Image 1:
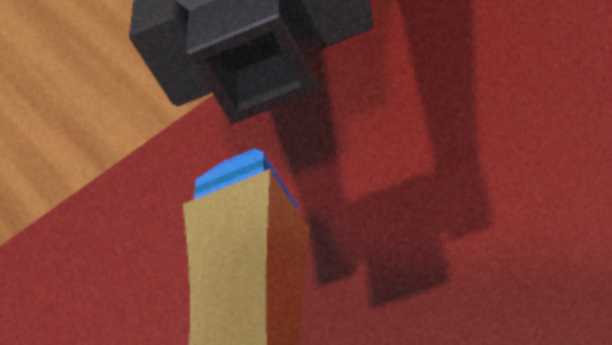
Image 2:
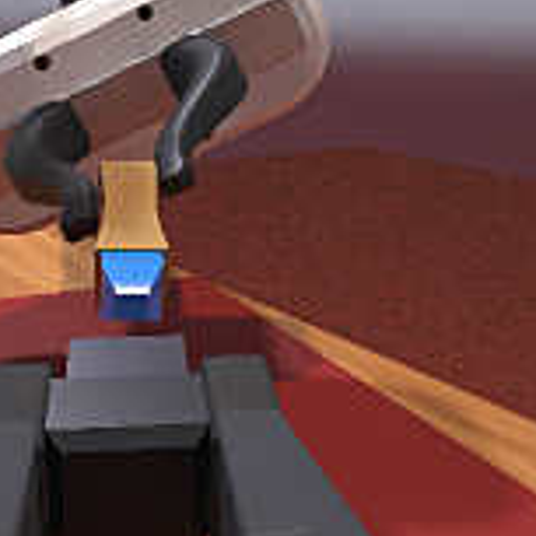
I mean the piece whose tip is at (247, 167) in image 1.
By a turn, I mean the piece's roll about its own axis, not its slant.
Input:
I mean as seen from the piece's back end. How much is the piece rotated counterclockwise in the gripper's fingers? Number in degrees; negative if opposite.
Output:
28
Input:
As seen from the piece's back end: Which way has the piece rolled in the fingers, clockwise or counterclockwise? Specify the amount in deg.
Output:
28° counterclockwise
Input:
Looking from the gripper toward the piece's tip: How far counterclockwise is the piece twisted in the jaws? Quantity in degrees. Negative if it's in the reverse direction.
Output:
28
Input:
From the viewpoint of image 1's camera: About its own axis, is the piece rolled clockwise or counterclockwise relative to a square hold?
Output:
counterclockwise
